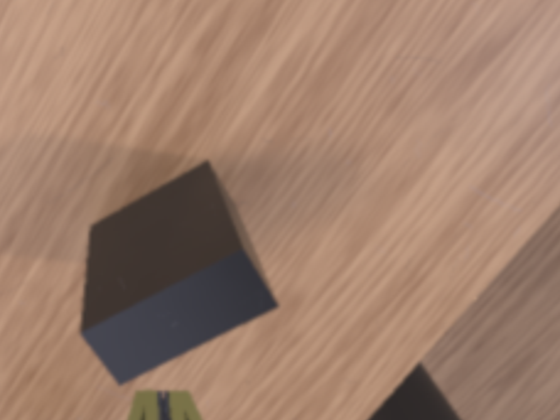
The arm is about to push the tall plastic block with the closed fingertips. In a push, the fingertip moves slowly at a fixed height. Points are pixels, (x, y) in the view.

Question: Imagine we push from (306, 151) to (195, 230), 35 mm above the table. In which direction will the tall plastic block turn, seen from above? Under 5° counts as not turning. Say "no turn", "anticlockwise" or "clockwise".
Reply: no turn
